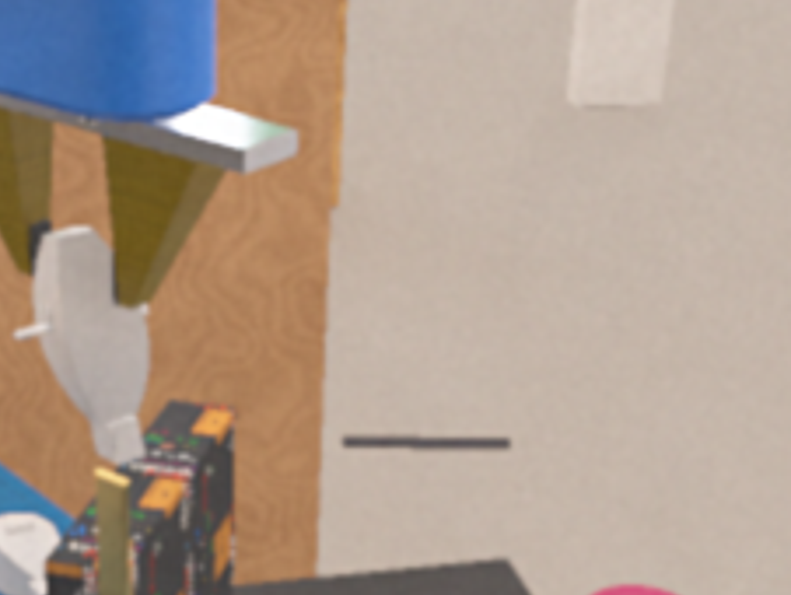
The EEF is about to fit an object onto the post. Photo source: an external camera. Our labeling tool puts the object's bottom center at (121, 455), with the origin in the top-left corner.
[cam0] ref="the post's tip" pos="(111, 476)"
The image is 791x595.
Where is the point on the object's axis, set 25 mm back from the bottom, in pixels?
(99, 361)
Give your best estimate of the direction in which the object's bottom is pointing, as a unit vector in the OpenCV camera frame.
[0.18, 0.94, 0.29]
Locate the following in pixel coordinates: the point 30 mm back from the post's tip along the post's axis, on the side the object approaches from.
(108, 369)
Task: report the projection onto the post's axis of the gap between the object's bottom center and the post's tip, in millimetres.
7
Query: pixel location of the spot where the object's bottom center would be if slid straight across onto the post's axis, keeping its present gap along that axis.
(111, 453)
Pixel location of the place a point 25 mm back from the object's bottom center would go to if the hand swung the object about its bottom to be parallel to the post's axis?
(119, 365)
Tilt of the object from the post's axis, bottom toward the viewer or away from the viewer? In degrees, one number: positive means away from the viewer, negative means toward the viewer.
-13
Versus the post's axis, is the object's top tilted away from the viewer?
yes
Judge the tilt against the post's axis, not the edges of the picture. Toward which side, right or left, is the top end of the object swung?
left
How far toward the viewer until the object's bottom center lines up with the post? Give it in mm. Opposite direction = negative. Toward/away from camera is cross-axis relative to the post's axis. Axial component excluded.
-1
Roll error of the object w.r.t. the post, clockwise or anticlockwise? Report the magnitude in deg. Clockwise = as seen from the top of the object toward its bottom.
25° clockwise
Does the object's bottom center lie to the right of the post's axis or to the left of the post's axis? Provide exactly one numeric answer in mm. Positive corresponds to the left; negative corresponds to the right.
-3
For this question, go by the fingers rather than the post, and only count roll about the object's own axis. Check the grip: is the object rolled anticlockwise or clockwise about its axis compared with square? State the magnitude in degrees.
26° clockwise
